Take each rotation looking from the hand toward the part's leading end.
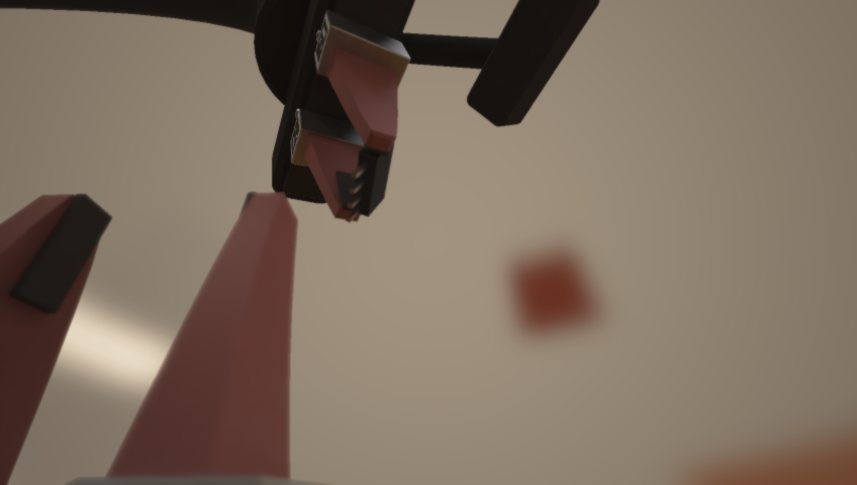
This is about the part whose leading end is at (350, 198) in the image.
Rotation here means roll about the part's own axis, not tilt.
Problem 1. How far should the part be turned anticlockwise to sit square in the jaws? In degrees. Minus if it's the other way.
14
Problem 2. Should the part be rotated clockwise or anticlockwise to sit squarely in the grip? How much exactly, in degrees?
14° anticlockwise
